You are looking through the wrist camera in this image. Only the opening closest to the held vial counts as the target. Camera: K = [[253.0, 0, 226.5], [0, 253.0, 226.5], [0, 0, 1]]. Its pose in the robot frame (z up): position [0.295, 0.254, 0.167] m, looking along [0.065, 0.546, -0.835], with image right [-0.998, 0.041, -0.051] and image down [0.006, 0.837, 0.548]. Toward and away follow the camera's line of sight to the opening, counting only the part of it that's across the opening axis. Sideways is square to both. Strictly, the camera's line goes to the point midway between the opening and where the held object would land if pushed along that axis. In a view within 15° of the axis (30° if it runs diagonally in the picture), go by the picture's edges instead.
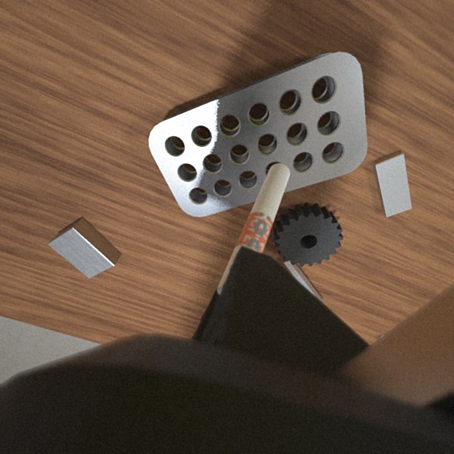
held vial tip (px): (280, 171)
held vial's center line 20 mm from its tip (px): (268, 200)
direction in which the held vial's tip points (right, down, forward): [0.36, -0.72, 0.59]
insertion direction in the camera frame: [0.05, -0.55, 0.84]
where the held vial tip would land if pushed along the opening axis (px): (271, 147)
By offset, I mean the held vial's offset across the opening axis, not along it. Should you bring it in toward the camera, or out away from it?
In toward the camera
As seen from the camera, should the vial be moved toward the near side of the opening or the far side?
near
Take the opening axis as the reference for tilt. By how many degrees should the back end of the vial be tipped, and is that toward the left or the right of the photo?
23°, toward the right.
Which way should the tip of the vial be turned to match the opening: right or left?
Left
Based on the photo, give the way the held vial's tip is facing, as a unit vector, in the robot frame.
[-0.32, -0.27, -0.91]
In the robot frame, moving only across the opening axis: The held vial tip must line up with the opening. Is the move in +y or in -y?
-y
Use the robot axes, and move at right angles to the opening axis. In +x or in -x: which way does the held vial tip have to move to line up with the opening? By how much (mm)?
+x, 2.5 mm
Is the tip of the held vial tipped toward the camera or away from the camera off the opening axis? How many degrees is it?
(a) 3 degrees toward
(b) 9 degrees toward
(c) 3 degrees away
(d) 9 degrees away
b
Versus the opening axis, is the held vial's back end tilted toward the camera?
no
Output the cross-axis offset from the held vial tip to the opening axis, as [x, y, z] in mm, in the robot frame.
[2.5, -1.4, 0.0]
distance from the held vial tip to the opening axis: 2.8 mm
